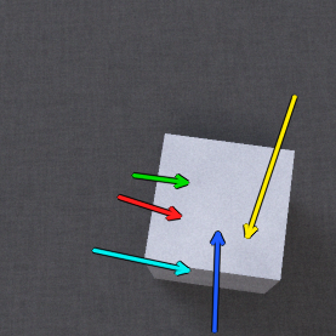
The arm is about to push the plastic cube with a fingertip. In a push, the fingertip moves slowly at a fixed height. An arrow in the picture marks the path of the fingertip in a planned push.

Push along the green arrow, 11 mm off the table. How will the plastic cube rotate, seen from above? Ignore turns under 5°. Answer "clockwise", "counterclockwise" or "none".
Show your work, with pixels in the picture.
The push goes from (134, 175) to (186, 182).
In the picture, it goes mostly right.
The center of mass is at (218, 220). Projected to the push's height, it's at (217, 228).
The push's line passes above the center of mass.
Pushing right, above the center of mass, turns it clockwise.
Answer: clockwise
